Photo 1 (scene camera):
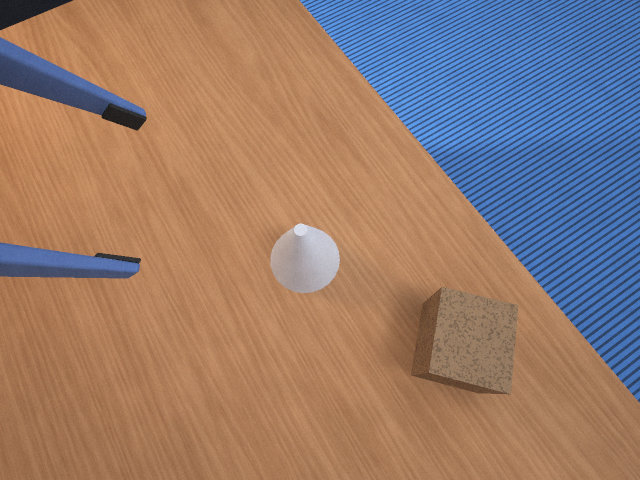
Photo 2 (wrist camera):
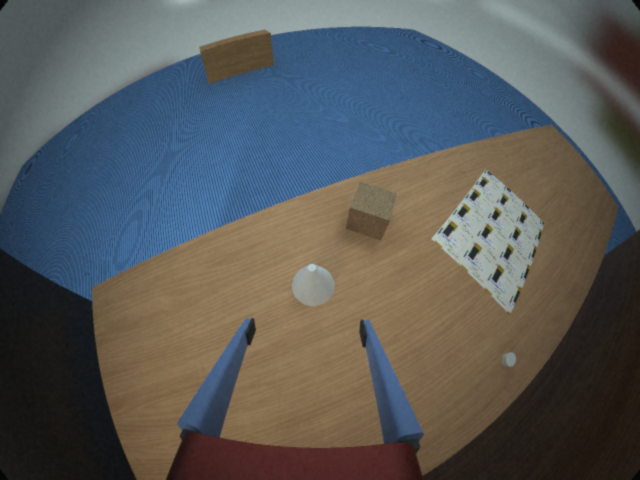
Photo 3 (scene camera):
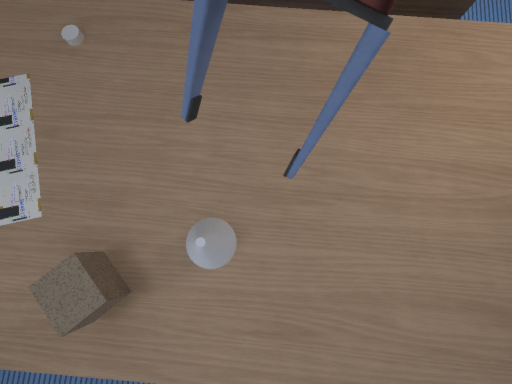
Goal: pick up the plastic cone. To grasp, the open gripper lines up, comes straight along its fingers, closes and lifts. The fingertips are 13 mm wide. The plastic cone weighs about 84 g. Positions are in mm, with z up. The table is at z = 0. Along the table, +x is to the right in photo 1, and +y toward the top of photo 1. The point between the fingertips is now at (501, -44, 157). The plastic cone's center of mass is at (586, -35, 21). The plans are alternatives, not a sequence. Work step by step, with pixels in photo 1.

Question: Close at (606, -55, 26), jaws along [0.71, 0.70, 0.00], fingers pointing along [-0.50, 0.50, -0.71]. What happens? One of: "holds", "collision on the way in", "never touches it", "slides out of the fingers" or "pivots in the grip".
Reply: Open fingertips: (290, 307) and (361, 239)
Their height above the table: 26 mm
Way in: clear.
Between the pads: nothing. They close 3 mm short of it.
Answer: never touches it

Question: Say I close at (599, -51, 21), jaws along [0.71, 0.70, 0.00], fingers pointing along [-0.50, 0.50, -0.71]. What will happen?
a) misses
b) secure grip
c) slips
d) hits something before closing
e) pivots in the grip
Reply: Open fingertips: (282, 303) and (352, 236)
Their height above the table: 21 mm
Way in: clear.
The fingers overlap it by 7 mm from their tips.
They meet a corner or a slope.
That's too steep for friction to hold.
Answer: c
